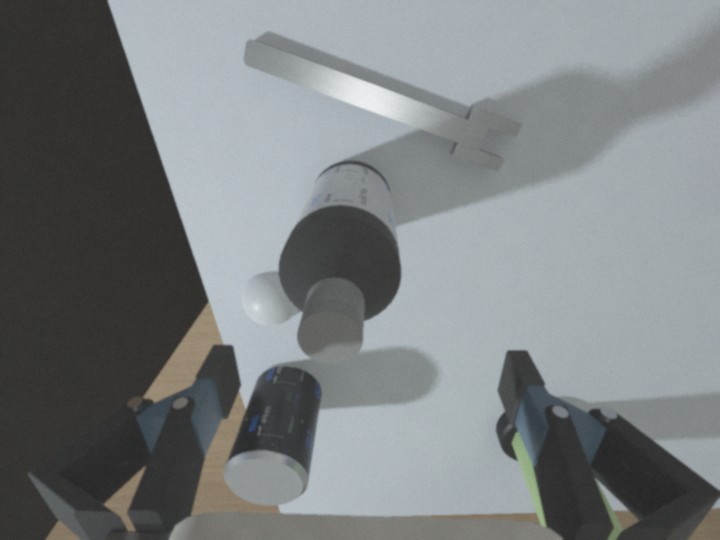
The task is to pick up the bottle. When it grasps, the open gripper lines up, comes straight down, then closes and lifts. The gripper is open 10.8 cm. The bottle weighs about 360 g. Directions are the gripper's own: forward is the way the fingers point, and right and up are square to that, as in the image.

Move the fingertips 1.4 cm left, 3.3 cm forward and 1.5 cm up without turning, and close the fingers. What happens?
It's held firmly, and lifts cleanly.
